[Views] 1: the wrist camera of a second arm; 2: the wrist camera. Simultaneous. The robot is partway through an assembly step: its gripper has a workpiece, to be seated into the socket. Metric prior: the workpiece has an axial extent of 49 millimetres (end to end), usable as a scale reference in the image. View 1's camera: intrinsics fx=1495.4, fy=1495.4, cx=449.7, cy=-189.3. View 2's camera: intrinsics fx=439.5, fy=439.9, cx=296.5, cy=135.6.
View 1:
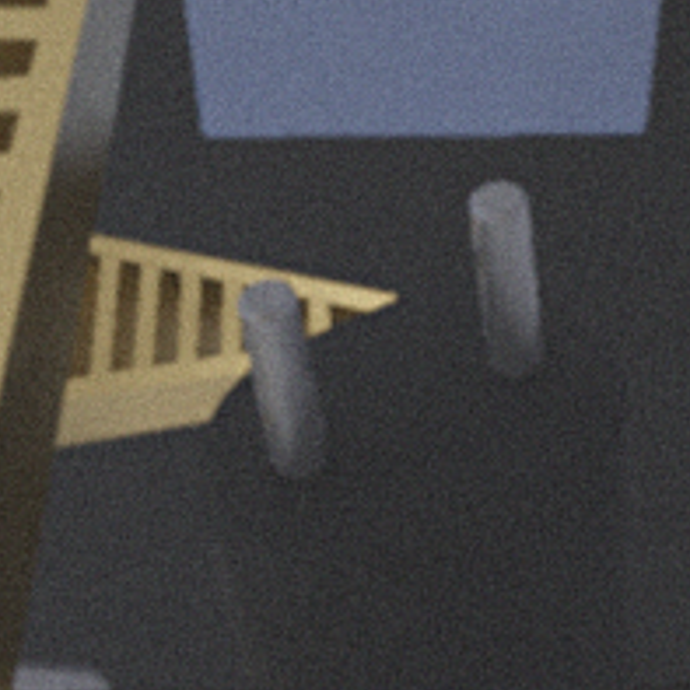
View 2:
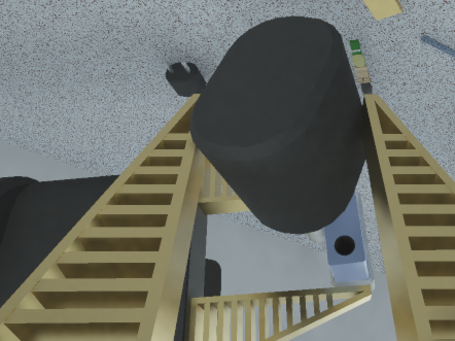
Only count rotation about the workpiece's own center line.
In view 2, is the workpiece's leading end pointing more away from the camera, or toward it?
away
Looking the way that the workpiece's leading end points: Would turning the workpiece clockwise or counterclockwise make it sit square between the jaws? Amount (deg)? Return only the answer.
23.7° counterclockwise
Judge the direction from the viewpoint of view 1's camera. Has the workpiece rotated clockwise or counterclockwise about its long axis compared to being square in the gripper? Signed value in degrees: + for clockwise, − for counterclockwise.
-23.7
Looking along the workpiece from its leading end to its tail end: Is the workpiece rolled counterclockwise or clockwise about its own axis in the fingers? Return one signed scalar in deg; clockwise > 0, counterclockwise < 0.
-23.7
